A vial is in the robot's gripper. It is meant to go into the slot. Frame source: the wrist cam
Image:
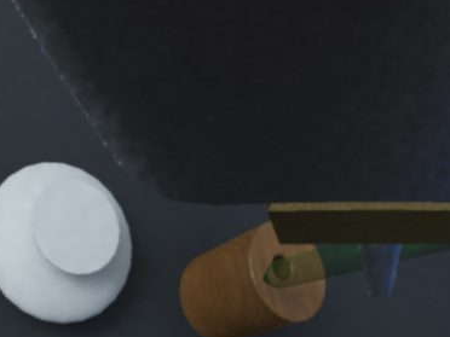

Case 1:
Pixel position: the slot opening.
(282, 267)
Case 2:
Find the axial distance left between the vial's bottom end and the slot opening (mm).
4.7 mm
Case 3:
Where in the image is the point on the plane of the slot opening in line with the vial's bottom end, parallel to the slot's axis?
(255, 282)
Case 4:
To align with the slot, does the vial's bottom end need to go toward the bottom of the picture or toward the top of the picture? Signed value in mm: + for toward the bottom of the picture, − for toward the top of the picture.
-1.3
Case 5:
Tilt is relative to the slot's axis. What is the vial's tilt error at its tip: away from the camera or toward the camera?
The tip is off by 10° away from the camera.
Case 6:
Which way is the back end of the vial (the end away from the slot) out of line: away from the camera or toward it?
Toward it
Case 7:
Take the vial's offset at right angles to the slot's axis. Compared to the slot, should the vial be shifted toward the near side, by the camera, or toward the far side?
Toward the far side, 15.1 mm.
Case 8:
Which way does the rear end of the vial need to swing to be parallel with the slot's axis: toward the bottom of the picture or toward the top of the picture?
Up
